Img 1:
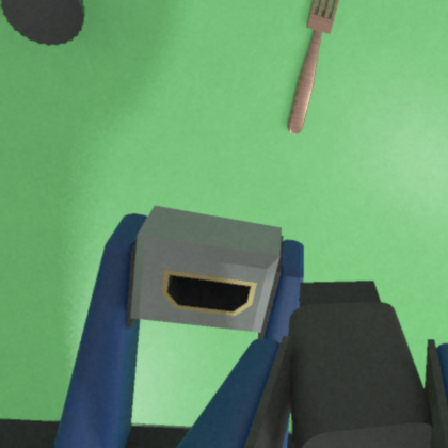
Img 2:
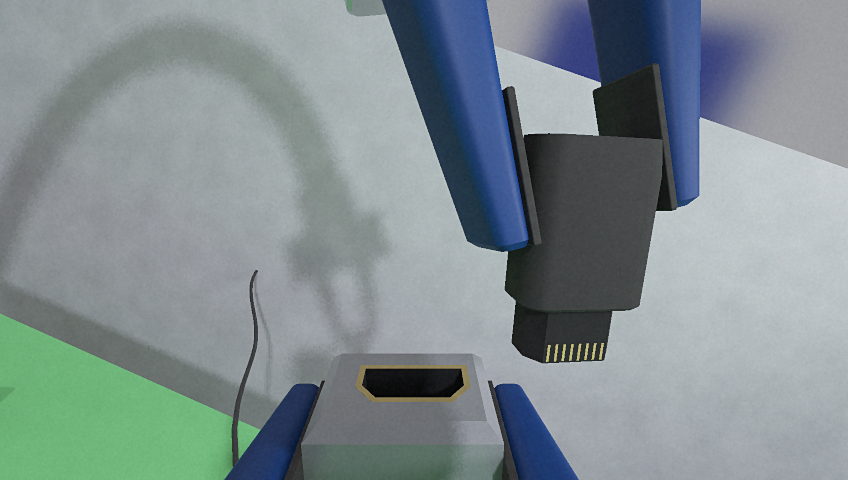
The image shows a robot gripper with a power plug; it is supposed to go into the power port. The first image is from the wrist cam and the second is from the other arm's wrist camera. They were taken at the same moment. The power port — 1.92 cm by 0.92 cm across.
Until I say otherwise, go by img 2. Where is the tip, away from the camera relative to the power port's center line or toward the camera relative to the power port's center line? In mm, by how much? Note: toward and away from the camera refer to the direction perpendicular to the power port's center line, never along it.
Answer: 13 mm away

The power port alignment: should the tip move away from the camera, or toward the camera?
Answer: Toward

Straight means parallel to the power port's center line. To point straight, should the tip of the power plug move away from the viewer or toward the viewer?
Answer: away

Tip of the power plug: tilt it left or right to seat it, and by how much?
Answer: Right by 2°

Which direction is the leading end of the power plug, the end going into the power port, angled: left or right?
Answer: left

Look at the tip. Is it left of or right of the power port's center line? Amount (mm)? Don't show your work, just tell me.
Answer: 29 mm right

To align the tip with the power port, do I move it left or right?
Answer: Left

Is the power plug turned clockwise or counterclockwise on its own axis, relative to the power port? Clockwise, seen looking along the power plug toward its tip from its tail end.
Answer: Counterclockwise

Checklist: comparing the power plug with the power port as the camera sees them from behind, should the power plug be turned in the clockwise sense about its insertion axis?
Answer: Yes
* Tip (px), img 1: (336, 294)
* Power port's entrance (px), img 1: (208, 294)
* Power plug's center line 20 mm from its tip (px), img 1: (347, 353)
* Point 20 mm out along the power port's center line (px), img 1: (190, 359)
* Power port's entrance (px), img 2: (413, 382)
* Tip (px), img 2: (562, 352)
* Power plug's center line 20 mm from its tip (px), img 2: (574, 257)
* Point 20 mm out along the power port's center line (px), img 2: (412, 283)
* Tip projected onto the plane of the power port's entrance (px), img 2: (561, 361)
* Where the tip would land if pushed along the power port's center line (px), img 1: (335, 289)
